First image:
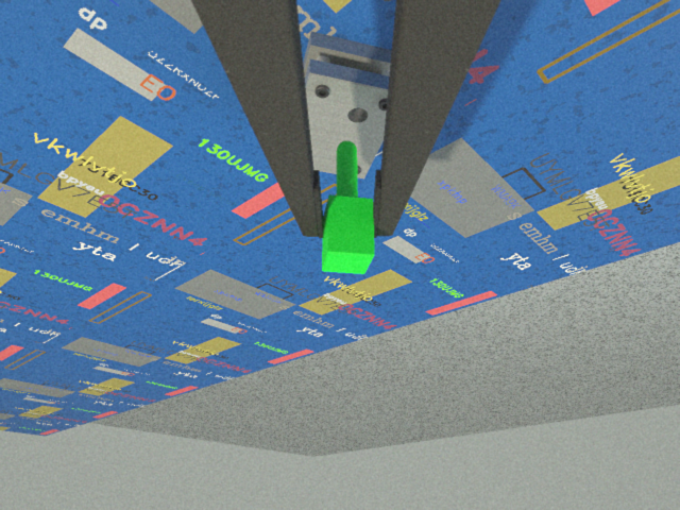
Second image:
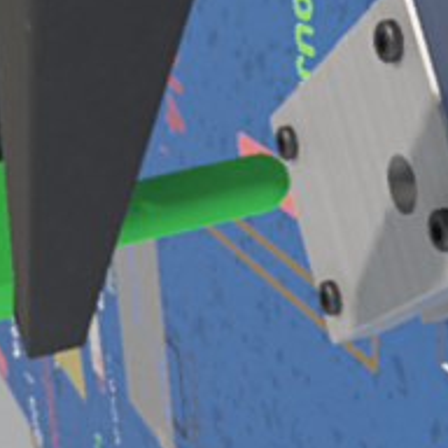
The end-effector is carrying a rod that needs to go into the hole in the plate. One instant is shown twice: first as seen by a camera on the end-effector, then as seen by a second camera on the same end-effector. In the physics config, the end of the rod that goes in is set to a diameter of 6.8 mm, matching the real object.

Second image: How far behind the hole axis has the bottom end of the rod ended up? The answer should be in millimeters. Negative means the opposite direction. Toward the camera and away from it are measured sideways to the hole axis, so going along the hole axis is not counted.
+1.5

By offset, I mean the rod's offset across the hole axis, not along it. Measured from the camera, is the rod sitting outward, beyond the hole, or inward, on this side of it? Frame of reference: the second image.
Outward

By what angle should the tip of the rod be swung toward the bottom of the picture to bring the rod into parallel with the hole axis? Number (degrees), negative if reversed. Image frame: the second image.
+2

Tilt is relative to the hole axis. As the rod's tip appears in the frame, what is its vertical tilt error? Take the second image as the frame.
Tip tilted up

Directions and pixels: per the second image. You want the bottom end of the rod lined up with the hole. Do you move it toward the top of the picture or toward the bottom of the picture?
Down

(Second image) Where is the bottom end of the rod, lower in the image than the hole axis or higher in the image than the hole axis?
Higher

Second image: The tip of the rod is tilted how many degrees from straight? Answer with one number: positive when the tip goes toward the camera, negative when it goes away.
+3°
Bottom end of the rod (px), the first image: (346, 142)
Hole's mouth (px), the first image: (357, 115)
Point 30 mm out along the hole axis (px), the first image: (359, 186)
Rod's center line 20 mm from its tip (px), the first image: (347, 194)
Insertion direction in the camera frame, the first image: [0.00, -0.87, 0.49]
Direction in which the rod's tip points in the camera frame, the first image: [0.00, -0.90, 0.43]
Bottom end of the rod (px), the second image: (287, 175)
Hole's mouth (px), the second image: (402, 184)
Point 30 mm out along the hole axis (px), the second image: (149, 237)
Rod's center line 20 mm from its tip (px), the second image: (116, 215)
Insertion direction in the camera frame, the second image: [0.96, -0.21, 0.16]
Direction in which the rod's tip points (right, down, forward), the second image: [0.97, -0.23, 0.10]
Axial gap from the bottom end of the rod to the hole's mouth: 12.5 mm
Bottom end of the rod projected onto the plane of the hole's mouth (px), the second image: (390, 154)
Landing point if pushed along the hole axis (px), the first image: (346, 114)

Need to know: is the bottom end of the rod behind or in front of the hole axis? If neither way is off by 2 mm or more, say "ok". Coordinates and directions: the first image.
ok
